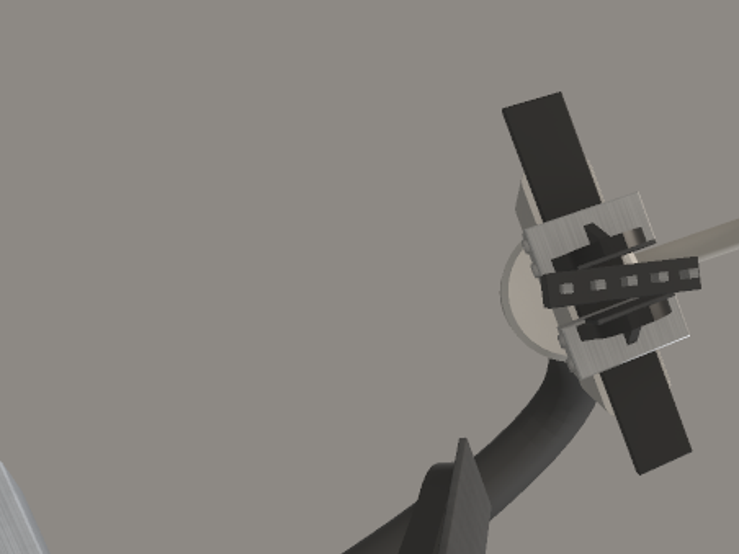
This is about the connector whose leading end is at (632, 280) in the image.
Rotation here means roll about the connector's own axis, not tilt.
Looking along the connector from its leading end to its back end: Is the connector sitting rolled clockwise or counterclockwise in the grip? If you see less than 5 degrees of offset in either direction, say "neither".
Clockwise
